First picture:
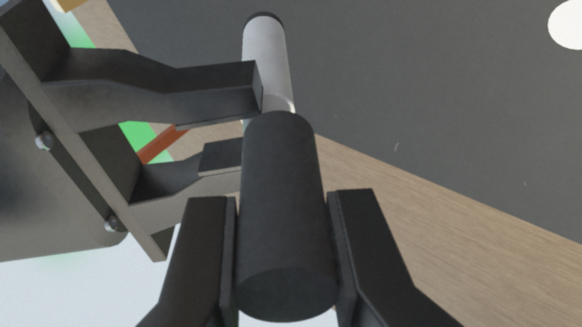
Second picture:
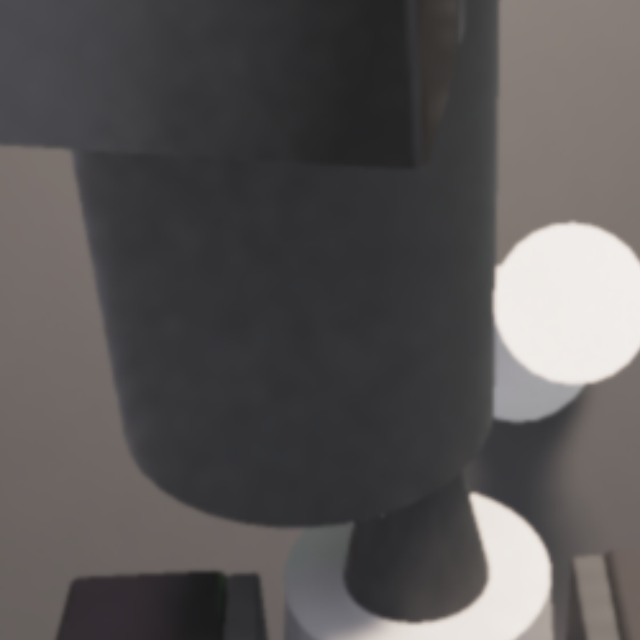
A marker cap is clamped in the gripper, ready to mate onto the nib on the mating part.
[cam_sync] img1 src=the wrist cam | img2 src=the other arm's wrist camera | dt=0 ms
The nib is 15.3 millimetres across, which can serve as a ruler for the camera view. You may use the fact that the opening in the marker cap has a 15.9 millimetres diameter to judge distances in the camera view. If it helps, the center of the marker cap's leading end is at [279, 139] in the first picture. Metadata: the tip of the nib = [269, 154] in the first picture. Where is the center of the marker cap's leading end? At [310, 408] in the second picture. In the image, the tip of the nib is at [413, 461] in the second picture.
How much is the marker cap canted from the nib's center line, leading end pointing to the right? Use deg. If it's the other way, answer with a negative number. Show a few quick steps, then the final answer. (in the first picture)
Leading end at [279, 139]
30 mm back along its center line: [283, 231]
If it were straight, that would be at [285, 231]
The difference has a component of 2.4 px to the left
At about 4.98 px/mm, that's 2.4 / 4.98 = 0.5 mm
Its rear end leans asin(0.5 / 30) = 1° that way, so its leading end points to the right
Answer: 1
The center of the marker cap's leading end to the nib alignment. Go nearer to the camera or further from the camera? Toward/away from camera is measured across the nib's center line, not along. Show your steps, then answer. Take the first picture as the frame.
The first picture: leading end at [279, 139], nib at [269, 154]
The second picture: leading end at [310, 408], nib at [413, 461]
Let g be the gap along the axis, d the offset away from the first picture's camera, and s the offset to the right in the first picture
s ≈ 2.9 mm
In the first picture it looks -3.9 mm out along the axis: 0.65 g + 0.76 d - 0.02 s = -3.9
In the second picture it looks 2.8 mm out along the axis: 0.78 g - 0.09 d + 0.62 s = 2.8
Solving: g = 0.6 mm, d = -5.6 mm
Answer: further
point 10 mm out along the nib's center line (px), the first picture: [270, 180]
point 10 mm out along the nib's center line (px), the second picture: [408, 286]
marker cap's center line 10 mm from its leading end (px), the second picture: [295, 236]
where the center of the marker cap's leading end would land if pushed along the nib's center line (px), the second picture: [311, 418]
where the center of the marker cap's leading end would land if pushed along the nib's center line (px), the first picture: [278, 137]
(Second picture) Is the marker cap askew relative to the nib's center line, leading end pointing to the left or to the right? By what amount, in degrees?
0°
